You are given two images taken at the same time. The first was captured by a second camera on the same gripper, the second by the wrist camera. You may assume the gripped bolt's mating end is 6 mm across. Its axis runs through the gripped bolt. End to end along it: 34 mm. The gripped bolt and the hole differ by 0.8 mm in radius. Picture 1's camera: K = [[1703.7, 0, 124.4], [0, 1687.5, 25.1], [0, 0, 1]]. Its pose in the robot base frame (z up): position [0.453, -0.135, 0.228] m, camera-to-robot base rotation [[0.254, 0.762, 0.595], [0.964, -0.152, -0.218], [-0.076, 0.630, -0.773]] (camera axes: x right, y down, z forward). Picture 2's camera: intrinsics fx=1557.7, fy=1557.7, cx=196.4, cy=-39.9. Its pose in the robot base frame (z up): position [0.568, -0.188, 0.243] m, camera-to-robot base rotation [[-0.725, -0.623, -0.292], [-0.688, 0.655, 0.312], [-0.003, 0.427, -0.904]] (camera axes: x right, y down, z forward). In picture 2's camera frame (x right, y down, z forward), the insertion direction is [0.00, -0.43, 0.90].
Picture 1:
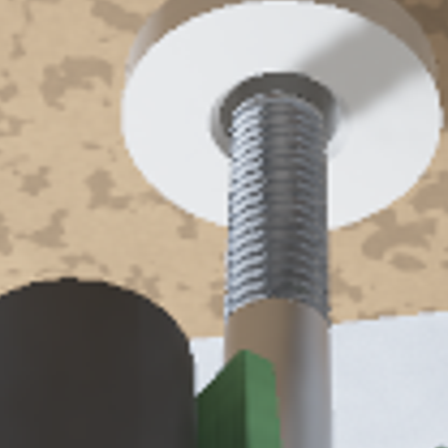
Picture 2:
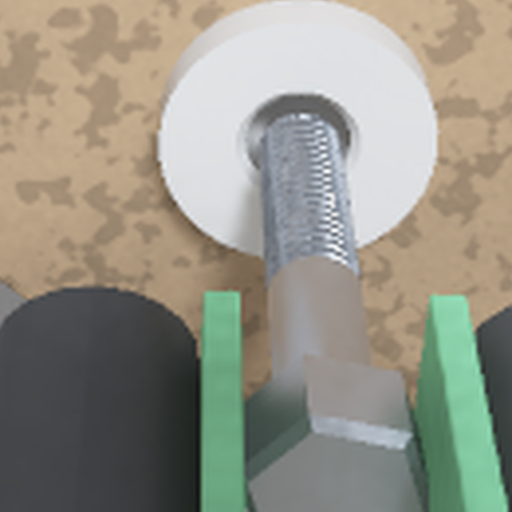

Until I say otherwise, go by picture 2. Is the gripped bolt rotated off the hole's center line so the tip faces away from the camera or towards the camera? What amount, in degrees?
0°
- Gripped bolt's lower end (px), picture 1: (278, 125)
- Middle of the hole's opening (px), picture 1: (280, 123)
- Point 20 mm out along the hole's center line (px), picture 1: (278, 375)
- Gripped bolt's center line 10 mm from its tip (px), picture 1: (277, 241)
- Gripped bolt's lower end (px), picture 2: (299, 147)
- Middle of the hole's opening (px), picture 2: (298, 146)
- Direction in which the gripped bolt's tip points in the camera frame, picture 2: [0.00, -0.43, 0.90]
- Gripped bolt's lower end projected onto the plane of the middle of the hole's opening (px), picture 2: (299, 145)
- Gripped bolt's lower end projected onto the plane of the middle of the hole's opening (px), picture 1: (278, 123)
